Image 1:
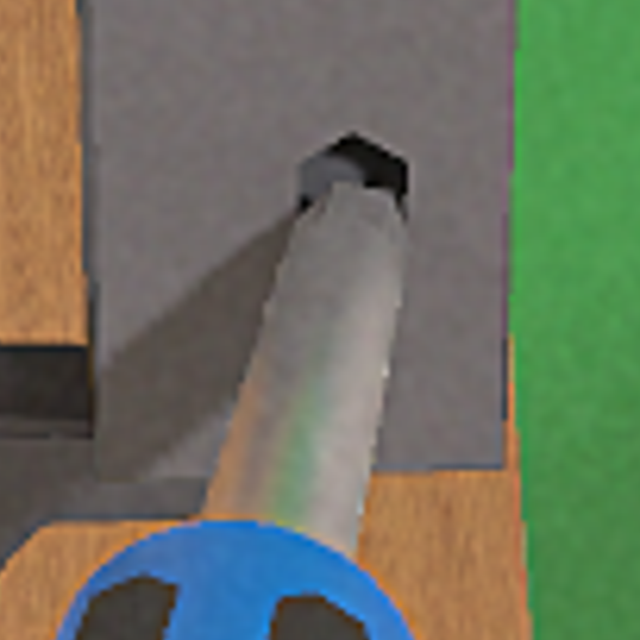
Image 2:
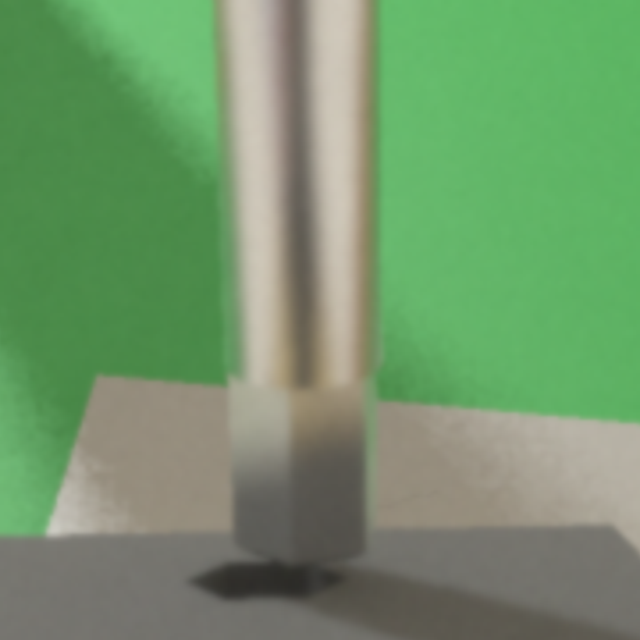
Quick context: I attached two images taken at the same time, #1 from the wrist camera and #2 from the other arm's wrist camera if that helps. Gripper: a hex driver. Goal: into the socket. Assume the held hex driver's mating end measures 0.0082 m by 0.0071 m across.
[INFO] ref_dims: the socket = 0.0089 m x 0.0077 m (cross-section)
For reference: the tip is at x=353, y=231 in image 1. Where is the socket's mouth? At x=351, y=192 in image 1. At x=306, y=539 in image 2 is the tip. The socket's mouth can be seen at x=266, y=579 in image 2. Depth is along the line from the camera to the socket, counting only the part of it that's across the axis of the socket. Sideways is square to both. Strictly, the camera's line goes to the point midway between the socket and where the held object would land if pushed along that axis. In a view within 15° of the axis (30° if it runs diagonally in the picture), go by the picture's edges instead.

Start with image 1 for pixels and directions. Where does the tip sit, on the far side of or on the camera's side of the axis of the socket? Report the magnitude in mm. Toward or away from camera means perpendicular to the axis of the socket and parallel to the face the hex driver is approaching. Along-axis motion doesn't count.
2.0 mm to the far side

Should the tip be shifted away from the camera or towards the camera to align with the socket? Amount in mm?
2.0 mm towards

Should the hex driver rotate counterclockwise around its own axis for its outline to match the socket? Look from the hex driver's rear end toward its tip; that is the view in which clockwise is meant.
no
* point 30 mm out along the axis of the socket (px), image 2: x=256, y=18
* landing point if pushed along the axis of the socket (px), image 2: x=307, y=579

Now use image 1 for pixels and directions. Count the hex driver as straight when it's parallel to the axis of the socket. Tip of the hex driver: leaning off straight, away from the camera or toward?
Away

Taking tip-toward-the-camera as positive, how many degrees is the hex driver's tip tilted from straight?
-5 degrees
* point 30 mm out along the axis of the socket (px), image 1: x=413, y=335

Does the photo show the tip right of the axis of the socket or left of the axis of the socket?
left
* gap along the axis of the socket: 2.2 mm
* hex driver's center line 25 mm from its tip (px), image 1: x=323, y=351
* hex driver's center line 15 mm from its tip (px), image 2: x=301, y=270
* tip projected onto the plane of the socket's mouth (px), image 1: x=349, y=222

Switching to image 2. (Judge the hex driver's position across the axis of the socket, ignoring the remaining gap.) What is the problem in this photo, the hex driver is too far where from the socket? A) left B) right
B

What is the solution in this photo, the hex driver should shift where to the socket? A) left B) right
A
